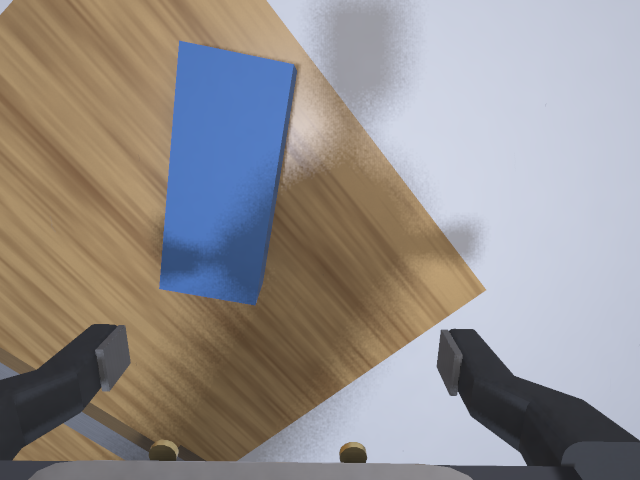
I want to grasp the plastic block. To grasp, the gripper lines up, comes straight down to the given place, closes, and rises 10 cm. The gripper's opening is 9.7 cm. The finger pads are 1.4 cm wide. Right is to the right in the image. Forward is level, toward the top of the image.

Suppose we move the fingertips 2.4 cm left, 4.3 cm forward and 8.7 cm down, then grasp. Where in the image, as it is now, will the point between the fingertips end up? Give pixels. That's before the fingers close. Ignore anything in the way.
(245, 169)

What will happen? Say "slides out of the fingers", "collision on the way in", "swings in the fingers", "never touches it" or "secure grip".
secure grip

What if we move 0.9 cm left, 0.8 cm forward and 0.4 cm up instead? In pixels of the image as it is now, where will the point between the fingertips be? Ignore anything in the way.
(251, 328)
